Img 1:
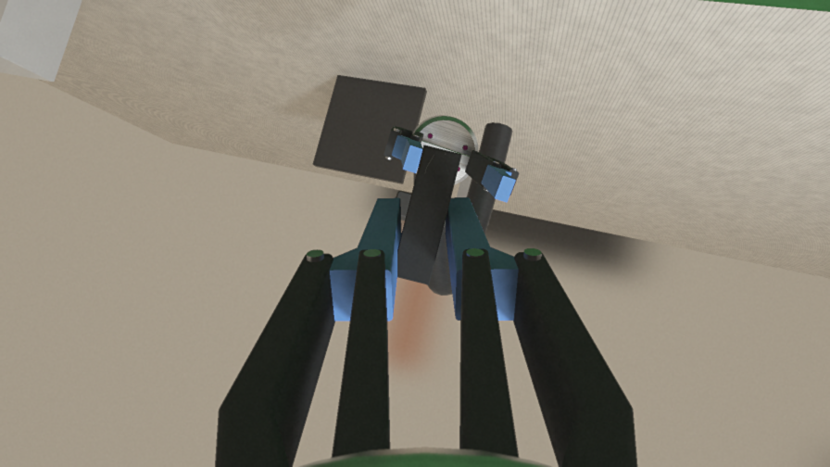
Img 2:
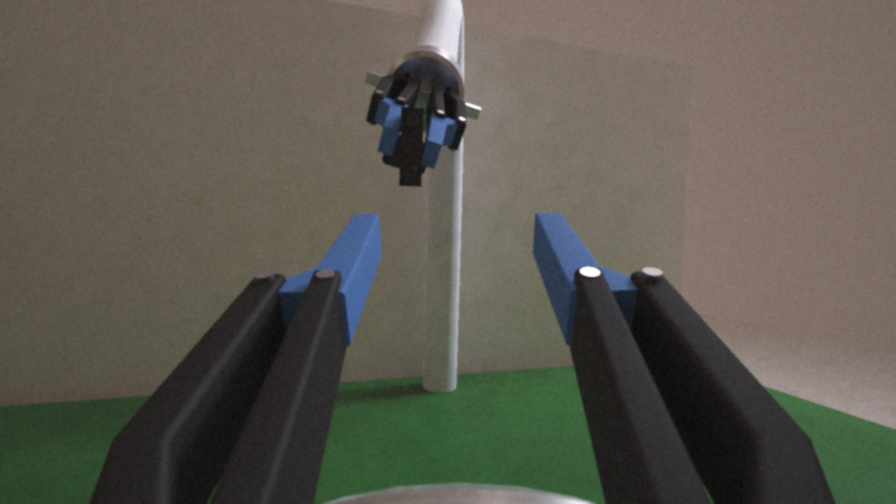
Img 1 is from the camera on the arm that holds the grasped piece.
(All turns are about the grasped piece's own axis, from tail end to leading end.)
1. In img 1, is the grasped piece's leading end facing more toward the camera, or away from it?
Away
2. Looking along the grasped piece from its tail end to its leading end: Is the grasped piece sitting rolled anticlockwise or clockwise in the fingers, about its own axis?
Clockwise
